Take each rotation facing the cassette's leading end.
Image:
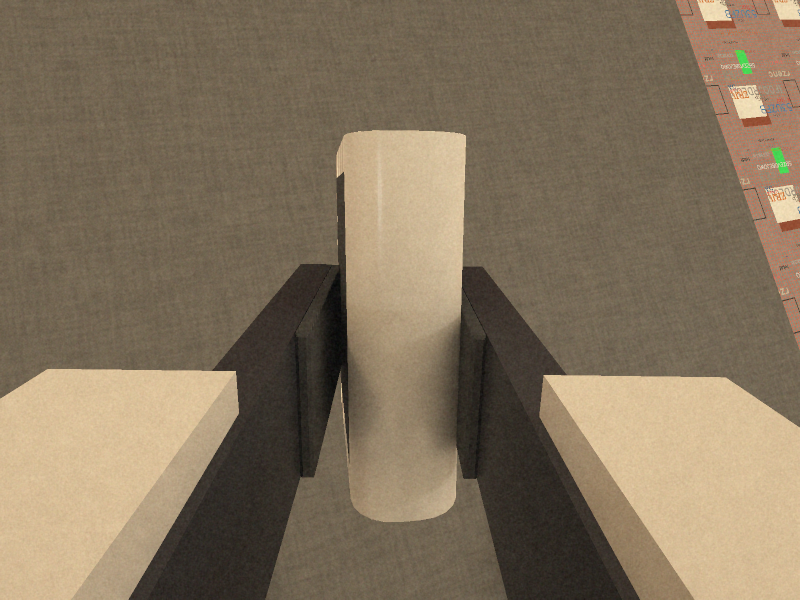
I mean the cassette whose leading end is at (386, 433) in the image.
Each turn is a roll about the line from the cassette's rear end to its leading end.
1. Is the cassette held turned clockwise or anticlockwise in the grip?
Clockwise
